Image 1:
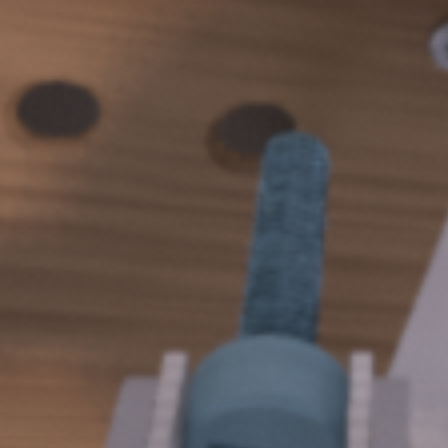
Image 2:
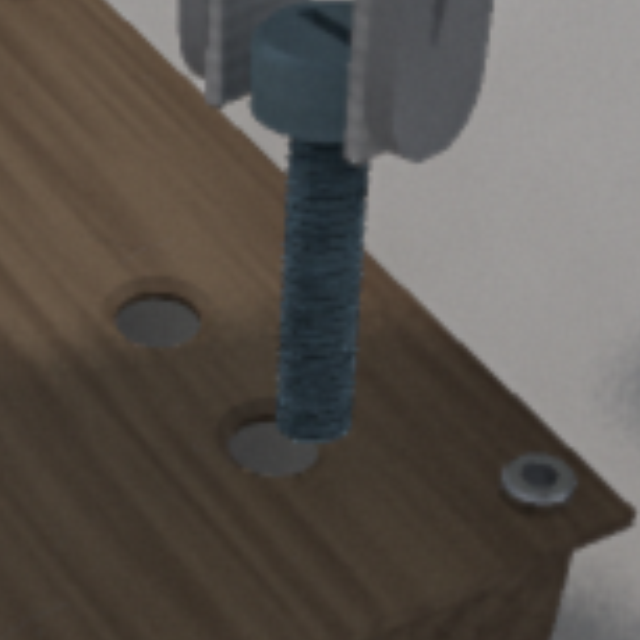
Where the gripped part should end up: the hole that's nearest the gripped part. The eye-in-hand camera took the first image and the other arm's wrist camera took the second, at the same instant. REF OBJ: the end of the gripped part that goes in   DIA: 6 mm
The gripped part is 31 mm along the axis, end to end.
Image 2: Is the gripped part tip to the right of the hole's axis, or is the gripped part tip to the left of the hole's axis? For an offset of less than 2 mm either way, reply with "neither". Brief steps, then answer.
Leading end at (313, 425), hole at (274, 436)
Gap along the axis ≈ 3.1 mm
Pushed straight in, it lands at (309, 455)
Its miss has a component of 36.6 px to the right
Scale that way ≈ 12.78 px/mm
Offset = 36.6 / 12.78 = 2.9 mm
So: right
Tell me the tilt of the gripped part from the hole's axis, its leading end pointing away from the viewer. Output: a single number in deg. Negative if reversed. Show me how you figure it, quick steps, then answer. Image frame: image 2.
If it were straight, the gripped part would be seen about 50° from end-on
It's seen about 58° from end-on
Its back end leans 58 - 50 = 8° away from the viewer, so its leading end points toward the viewer
So: -8
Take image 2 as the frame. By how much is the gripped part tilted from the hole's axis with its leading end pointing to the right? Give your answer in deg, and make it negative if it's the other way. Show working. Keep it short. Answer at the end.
Leading end at (313, 425)
30 mm back along its center line: (335, 43)
If it were straight, that would be at (358, 77)
The difference has a component of 27.2 px to the left
At about 14.87 px/mm, that's 27.2 / 14.87 = 1.8 mm
Its back end leans asin(1.8 / 30) = 3° that way, so its leading end points to the right
So: +3
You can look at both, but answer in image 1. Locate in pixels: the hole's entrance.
(258, 139)
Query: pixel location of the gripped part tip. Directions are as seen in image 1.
(296, 156)
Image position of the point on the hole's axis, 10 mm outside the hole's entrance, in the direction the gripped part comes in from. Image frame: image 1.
(263, 221)
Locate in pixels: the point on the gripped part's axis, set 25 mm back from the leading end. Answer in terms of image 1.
(272, 386)
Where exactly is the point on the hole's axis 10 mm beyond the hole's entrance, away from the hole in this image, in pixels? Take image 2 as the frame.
(286, 334)
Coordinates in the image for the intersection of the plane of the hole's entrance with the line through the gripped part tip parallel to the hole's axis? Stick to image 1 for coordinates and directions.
(294, 133)
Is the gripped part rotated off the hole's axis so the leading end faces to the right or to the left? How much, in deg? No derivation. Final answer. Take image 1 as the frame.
right, 8°
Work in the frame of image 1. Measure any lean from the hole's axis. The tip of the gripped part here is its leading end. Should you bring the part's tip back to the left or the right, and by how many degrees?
The left, 8°
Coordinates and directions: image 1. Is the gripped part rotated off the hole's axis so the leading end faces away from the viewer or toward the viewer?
away
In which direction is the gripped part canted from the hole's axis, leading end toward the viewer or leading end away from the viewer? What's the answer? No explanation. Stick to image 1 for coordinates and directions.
away
